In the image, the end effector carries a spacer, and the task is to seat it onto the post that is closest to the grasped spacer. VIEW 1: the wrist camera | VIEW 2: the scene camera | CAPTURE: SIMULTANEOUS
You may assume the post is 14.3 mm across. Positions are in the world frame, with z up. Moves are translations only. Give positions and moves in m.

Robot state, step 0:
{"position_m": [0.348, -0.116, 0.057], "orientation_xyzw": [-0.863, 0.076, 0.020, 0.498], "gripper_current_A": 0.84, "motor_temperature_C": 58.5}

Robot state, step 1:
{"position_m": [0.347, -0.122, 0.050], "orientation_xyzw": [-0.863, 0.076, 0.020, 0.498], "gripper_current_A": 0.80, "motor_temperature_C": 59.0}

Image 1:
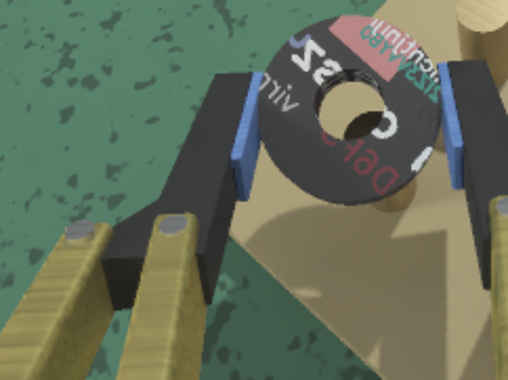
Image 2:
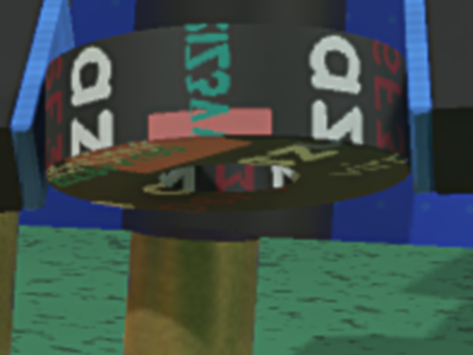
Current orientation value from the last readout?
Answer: [-0.863, 0.076, 0.020, 0.498]
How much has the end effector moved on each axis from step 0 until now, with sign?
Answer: [-0.001, -0.006, -0.007]
